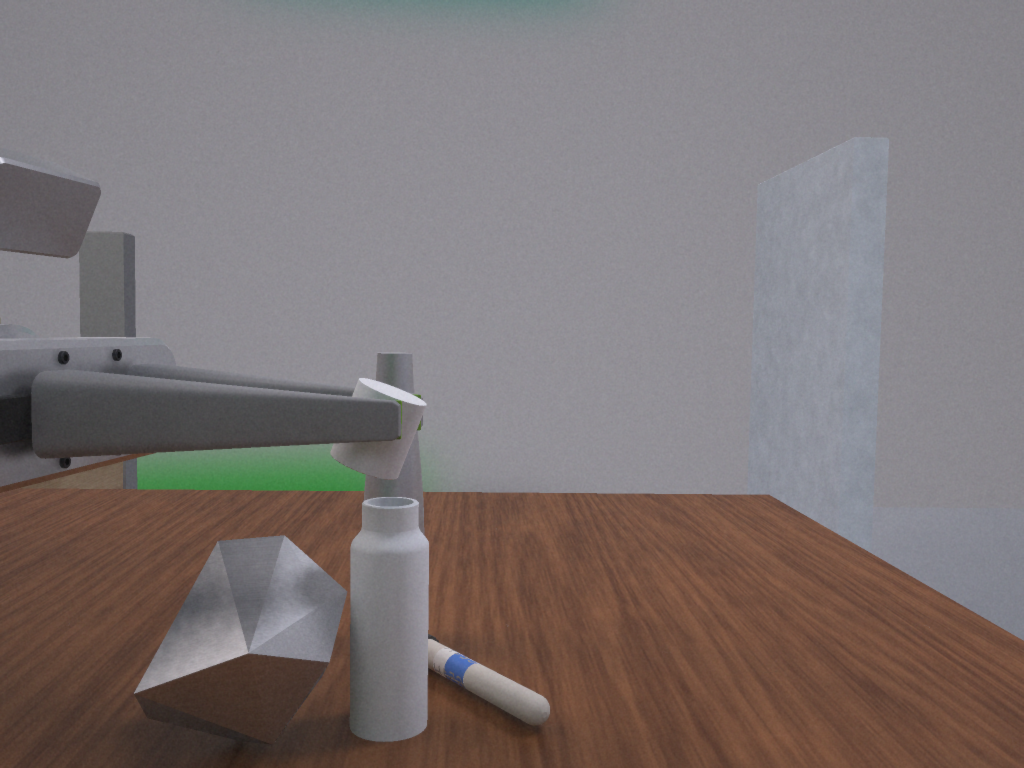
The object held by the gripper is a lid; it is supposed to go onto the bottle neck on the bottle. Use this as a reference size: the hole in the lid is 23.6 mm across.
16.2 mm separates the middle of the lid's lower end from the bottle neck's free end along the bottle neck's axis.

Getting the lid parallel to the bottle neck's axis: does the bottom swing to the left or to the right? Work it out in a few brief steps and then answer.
Bottom at (364, 465)
20 mm back along its center line: (383, 415)
If it were straight, that would be at (364, 411)
The difference has a component of 19.2 px to the right
At about 2.74 px/mm, that's 19.2 / 2.74 = 7.0 mm
Its tail end leans asin(7.0 / 20) = 20° that way, so its bottom points to the left
Answer: Right

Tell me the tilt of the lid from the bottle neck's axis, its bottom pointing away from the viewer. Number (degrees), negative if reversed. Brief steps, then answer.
If it were straight, the lid would be seen about 81° from end-on
It's seen about 77° from end-on
Its tail end leans 81 - 77 = 4° toward the viewer, so its bottom points away from the viewer
Answer: 4

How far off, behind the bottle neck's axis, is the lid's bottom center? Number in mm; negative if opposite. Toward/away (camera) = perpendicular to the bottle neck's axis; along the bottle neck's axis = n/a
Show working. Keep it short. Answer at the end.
Bottom at (364, 465), bottle neck at (390, 502)
Gap along the axis ≈ 16.2 mm
Pushed straight on, it lands at (363, 508)
Its miss has a component of 6.1 px toward the viewer
Scale that way ≈ 0.52 px/mm
Offset = 6.1 / 0.52 = 11.7 mm
Answer: -11.7
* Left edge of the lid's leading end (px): (330, 453)
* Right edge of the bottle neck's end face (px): (417, 501)
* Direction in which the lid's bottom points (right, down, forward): [-0.37, 0.92, 0.09]
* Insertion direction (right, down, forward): [-0.02, 1.00, 0.06]
